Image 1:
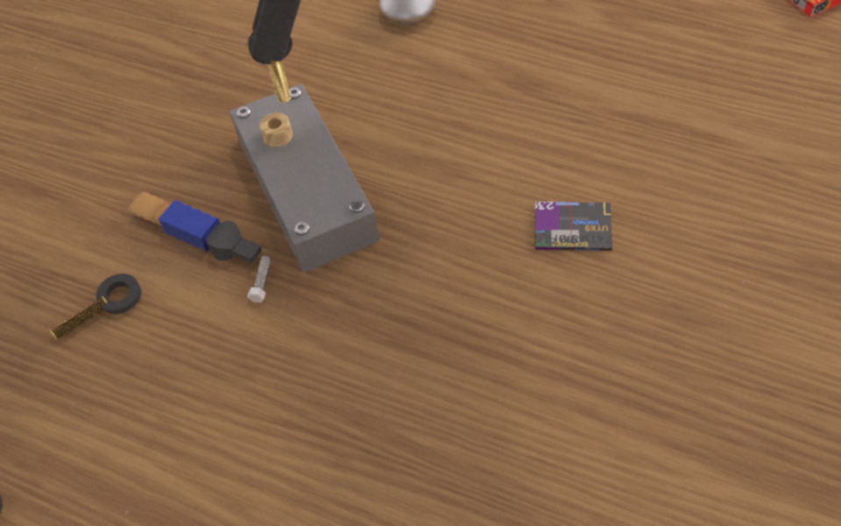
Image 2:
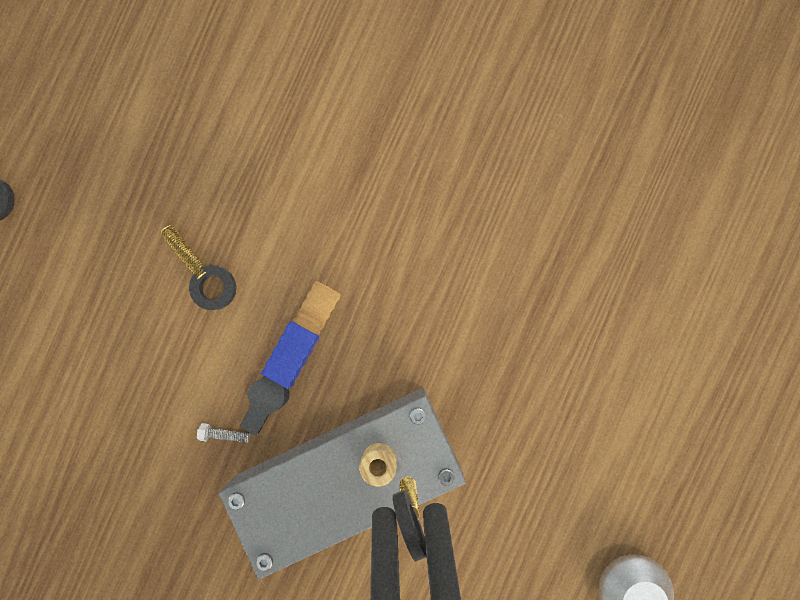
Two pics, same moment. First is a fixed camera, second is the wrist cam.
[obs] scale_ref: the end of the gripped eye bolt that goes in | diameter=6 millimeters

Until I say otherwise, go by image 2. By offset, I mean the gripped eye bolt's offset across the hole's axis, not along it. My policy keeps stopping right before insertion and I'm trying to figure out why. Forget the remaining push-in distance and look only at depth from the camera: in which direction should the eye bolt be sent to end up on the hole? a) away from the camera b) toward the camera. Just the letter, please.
b
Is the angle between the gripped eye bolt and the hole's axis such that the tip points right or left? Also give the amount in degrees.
Left, 1.5°
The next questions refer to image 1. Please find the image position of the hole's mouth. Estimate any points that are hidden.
[274, 122]
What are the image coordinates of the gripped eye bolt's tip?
[284, 98]
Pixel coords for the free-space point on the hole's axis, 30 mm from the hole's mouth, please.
[259, 72]
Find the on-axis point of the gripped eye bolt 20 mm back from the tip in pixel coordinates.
[275, 63]
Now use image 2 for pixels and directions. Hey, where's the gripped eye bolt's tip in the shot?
[407, 484]
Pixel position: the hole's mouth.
[377, 468]
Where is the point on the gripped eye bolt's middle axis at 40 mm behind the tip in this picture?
[411, 539]
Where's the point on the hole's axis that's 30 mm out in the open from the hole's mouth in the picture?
[371, 502]
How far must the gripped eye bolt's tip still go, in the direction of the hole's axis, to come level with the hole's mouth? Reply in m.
0.0040 m
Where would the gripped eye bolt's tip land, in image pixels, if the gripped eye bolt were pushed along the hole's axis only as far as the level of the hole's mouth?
[407, 480]
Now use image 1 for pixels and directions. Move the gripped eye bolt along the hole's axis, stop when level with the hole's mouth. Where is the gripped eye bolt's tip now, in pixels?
[285, 104]
